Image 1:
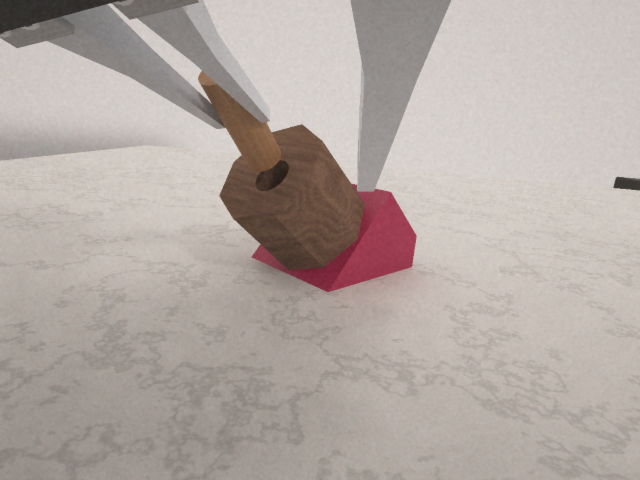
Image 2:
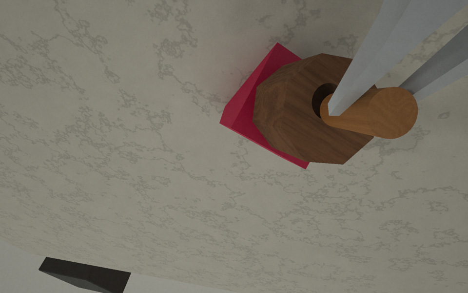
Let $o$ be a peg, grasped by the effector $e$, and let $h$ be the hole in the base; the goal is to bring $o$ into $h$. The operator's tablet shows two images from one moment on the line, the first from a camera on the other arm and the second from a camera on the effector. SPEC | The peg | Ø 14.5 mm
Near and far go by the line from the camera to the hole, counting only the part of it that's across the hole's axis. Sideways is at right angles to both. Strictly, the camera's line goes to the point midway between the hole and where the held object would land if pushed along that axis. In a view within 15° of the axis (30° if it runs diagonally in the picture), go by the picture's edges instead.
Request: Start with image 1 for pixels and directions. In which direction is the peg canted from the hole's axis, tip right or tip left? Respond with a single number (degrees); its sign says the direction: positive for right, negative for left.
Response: -10
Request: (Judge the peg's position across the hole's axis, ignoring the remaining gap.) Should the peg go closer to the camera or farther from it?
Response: Closer
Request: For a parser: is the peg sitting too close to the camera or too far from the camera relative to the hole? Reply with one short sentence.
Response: It is too far from the camera.
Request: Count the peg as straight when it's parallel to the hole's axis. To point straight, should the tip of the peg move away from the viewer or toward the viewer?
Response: toward
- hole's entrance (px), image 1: (271, 175)
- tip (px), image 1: (264, 158)
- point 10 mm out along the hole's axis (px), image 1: (257, 159)
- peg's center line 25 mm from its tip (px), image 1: (238, 109)
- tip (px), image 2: (336, 109)
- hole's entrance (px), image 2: (328, 101)
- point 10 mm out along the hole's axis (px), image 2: (342, 101)
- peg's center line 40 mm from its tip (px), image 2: (390, 113)
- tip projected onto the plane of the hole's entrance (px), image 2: (327, 109)
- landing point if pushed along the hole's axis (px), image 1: (273, 169)
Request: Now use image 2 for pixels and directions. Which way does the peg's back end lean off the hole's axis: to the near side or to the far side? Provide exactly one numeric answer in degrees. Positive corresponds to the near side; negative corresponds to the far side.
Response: 13
